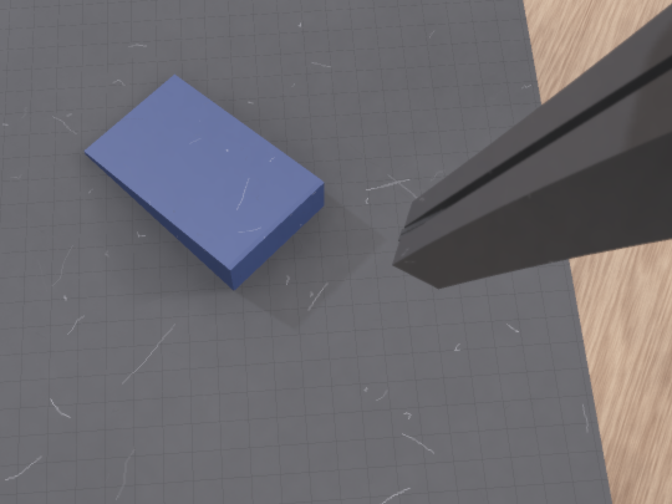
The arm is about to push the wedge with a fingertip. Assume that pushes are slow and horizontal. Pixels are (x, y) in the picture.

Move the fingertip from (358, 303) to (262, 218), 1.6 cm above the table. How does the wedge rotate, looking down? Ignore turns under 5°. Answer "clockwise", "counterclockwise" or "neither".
neither
